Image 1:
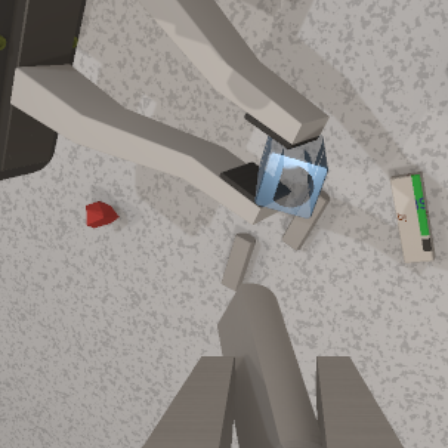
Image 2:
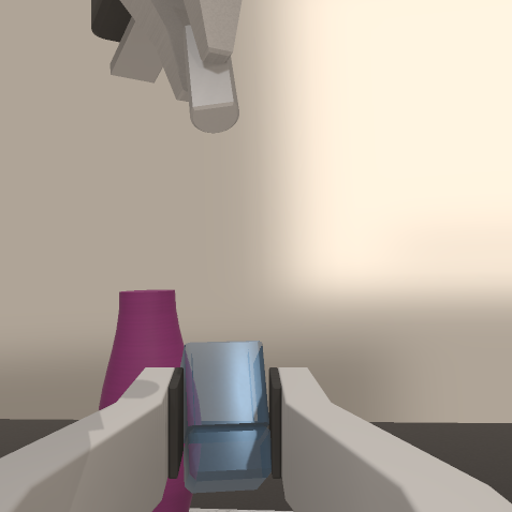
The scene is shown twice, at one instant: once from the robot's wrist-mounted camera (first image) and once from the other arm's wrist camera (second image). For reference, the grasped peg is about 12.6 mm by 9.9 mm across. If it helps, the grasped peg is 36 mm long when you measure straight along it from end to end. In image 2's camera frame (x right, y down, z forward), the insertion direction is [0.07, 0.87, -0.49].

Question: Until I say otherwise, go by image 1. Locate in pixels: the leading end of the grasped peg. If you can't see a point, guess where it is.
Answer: [244, 307]
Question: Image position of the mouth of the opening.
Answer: [290, 186]
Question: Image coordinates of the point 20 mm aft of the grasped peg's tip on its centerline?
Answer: [264, 385]
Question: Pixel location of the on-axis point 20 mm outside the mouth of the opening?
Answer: [291, 219]
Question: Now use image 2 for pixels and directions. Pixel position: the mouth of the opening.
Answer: [220, 353]
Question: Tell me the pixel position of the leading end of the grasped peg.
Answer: [215, 116]
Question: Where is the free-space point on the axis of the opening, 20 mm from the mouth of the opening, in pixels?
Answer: [215, 272]
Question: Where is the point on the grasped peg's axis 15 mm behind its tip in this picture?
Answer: [210, 79]
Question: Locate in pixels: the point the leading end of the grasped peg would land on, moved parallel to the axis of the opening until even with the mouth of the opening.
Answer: [230, 340]
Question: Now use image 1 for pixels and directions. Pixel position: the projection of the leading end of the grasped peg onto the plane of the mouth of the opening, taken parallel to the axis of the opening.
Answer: [259, 182]
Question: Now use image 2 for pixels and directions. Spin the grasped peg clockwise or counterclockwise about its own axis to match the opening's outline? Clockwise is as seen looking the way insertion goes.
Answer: Counterclockwise
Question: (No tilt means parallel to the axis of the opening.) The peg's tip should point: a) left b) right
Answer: a
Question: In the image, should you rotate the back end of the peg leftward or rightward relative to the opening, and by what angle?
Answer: Rightward, 2°
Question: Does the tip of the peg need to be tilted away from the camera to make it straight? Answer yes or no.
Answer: yes
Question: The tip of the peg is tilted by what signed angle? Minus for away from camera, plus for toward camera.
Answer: +13°
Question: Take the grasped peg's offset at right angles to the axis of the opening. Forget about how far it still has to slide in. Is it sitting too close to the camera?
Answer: Yes
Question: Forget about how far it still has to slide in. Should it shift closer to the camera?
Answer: No
